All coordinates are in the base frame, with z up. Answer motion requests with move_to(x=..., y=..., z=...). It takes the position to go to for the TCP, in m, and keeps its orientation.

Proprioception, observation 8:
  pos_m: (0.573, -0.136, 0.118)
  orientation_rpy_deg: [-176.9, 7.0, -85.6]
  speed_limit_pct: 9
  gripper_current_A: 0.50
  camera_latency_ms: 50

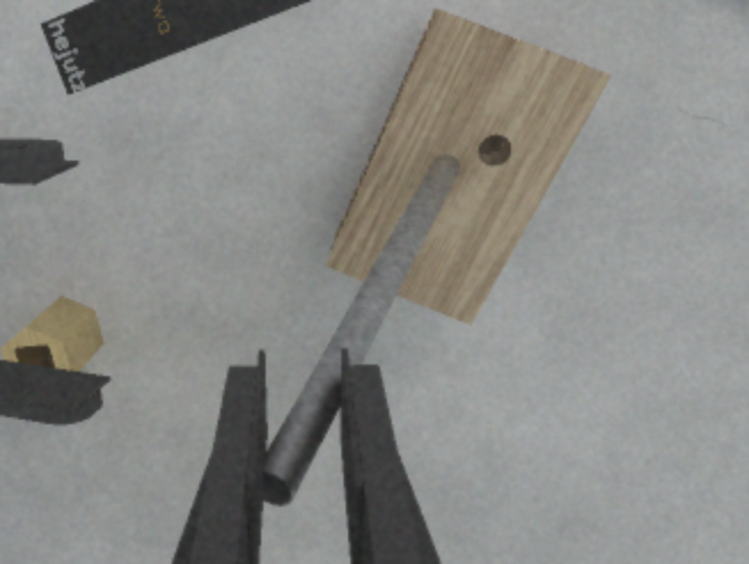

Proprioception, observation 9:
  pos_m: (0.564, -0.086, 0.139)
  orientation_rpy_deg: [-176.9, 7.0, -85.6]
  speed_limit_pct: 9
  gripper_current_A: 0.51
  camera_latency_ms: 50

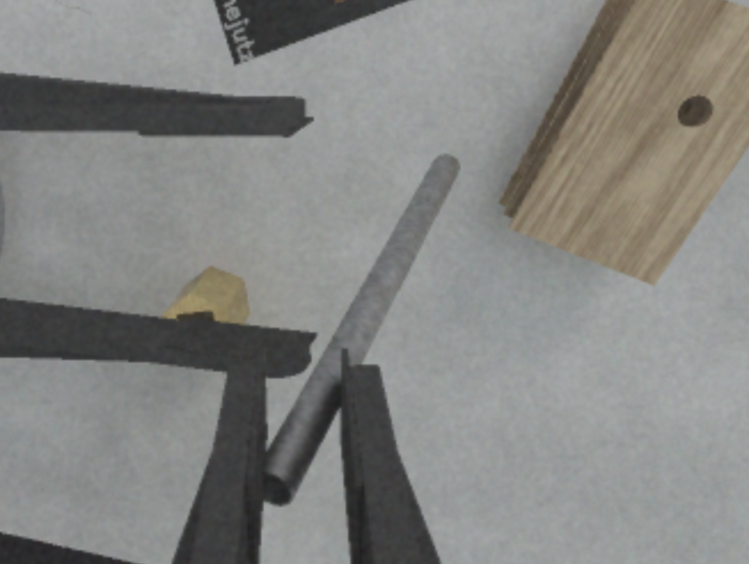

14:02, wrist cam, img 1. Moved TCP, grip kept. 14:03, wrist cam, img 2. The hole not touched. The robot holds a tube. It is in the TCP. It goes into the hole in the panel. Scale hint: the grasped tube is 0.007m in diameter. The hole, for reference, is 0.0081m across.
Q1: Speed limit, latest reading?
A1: 9%
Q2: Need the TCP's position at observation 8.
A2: (0.573, -0.136, 0.118)
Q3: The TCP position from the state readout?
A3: (0.564, -0.086, 0.139)
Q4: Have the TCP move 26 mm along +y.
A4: move_to(x=0.564, y=-0.060, z=0.139)
